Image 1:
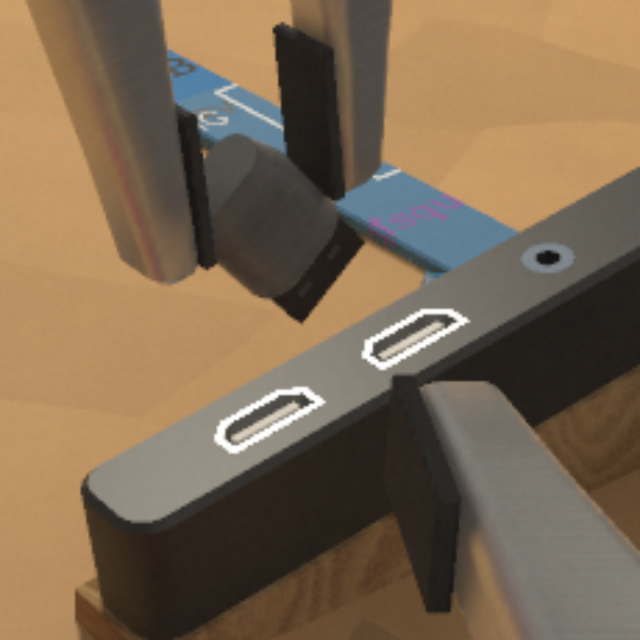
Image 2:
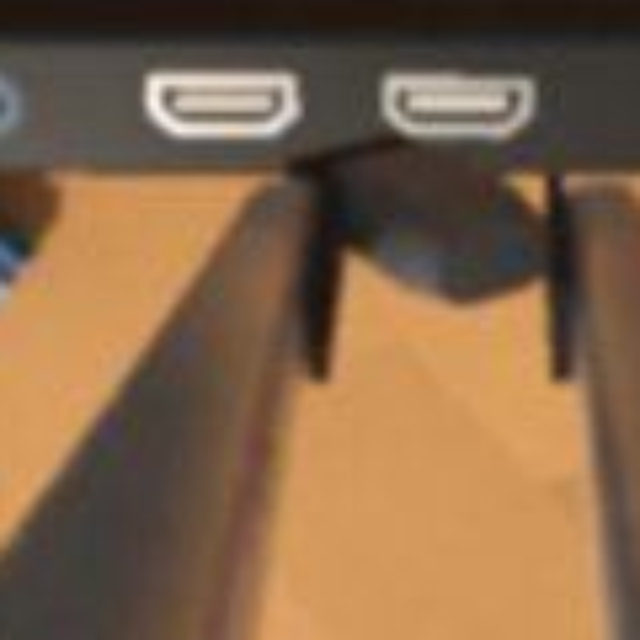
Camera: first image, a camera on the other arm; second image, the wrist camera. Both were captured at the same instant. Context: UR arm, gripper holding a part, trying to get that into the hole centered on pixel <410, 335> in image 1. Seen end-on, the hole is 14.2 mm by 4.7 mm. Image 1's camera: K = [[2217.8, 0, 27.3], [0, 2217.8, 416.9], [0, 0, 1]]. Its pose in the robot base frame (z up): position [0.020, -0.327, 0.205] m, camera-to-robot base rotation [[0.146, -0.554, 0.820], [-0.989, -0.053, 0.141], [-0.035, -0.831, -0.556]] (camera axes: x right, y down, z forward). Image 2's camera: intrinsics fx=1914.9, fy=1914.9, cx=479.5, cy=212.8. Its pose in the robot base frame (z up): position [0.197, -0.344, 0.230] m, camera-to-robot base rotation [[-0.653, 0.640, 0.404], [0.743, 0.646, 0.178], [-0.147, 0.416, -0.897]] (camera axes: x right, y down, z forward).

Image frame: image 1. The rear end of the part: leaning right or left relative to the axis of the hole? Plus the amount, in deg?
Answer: Left, 25°

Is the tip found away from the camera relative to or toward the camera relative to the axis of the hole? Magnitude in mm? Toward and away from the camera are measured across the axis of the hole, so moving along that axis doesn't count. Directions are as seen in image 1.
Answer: Toward, 9.7 mm

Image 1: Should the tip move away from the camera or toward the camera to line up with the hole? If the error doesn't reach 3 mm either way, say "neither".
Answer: Away

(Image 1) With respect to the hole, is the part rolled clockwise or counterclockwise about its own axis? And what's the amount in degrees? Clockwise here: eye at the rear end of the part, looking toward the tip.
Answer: 0°

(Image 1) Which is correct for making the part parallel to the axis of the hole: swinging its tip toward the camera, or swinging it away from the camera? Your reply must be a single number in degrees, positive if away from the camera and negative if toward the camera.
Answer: -23

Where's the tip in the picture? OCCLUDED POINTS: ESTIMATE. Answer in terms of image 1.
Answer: [323, 277]

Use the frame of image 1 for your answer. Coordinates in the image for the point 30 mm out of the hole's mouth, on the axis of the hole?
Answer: [398, 159]

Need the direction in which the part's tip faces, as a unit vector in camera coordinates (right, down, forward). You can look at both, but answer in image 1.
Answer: [0.57, 0.40, 0.72]

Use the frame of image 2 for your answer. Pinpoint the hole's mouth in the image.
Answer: [222, 105]

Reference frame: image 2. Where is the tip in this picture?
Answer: [344, 164]

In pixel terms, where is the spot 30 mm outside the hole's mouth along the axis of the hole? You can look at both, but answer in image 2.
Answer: [185, 218]

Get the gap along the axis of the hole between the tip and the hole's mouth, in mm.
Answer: 18.4 mm

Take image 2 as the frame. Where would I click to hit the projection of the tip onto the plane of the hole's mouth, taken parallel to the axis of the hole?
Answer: [354, 99]

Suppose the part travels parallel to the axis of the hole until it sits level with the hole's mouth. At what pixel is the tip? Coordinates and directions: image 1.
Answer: [333, 383]
